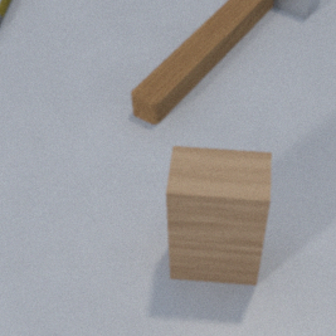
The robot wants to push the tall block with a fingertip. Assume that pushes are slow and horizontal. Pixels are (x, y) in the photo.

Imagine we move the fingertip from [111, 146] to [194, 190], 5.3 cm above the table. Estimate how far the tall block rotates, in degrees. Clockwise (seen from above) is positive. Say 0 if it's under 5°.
0
